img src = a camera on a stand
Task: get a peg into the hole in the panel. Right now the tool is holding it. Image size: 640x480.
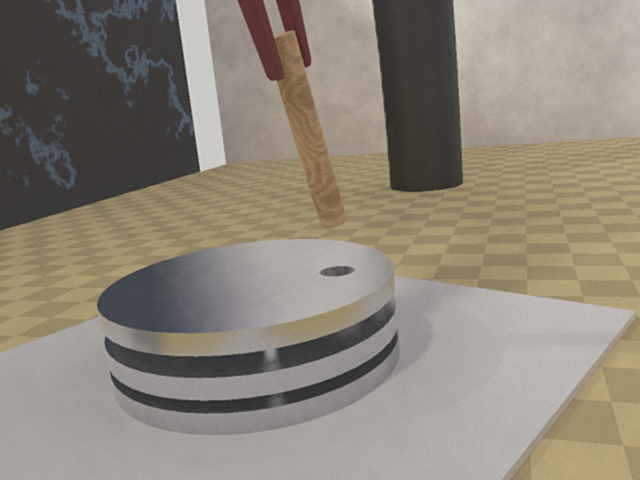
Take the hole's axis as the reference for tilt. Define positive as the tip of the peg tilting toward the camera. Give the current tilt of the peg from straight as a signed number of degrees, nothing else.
-12
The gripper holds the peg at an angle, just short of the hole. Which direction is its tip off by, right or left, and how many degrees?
Right, 10 degrees
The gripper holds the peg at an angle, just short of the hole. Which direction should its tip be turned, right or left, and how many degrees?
Left, 10 degrees
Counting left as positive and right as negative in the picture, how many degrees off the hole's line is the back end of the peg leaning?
10°
